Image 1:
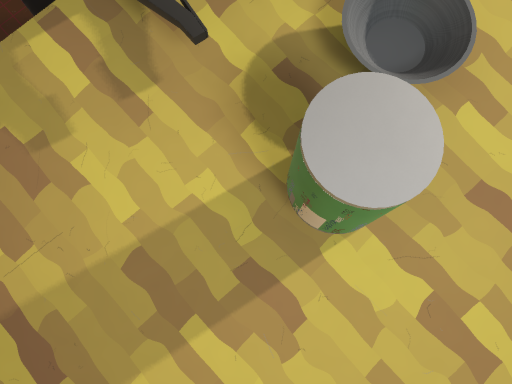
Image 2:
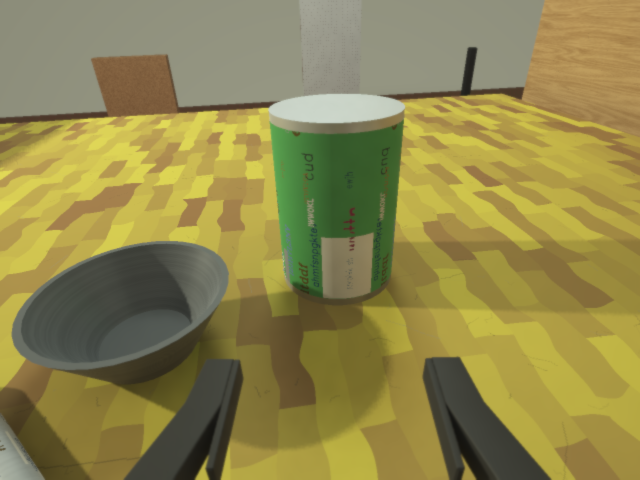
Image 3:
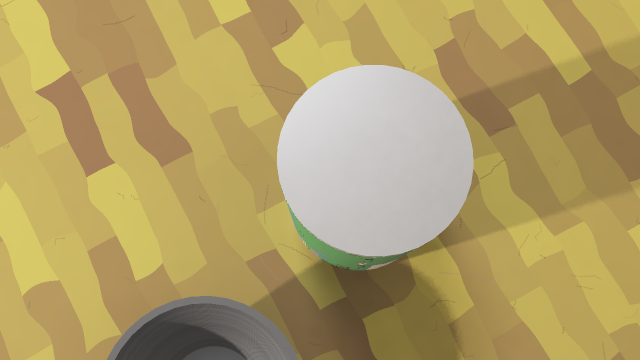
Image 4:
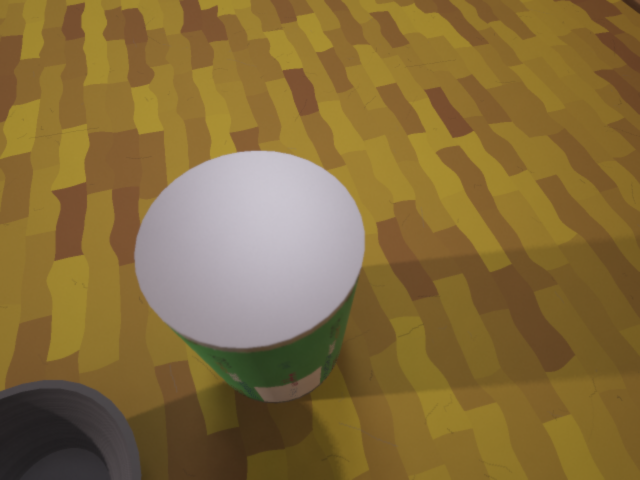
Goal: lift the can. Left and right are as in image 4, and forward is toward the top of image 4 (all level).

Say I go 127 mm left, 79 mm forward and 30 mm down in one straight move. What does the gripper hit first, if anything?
The bowl
